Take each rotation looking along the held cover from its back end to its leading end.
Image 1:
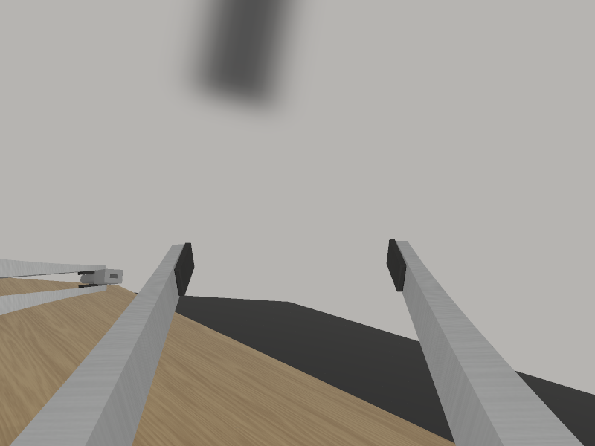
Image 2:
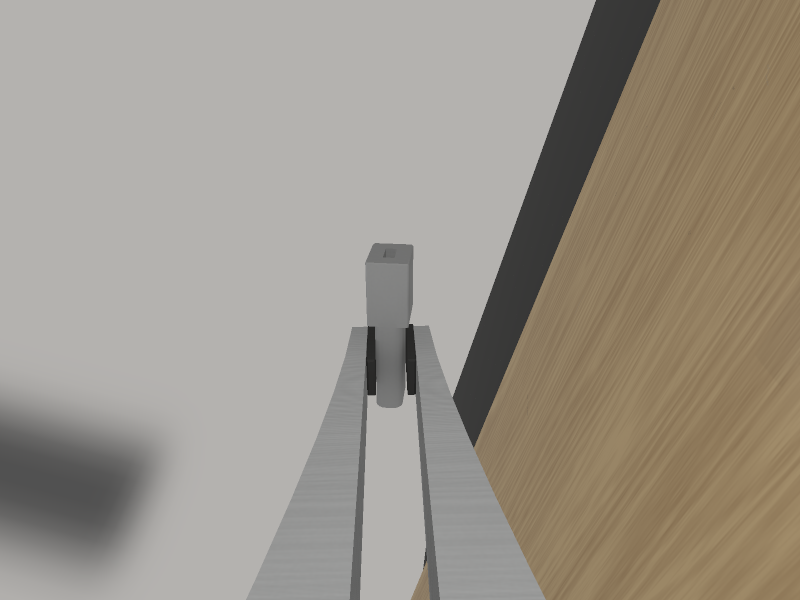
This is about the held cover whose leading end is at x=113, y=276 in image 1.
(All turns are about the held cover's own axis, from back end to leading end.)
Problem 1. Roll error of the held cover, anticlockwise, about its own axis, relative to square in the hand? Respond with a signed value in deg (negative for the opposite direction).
7
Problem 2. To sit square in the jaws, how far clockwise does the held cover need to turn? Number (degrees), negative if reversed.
7
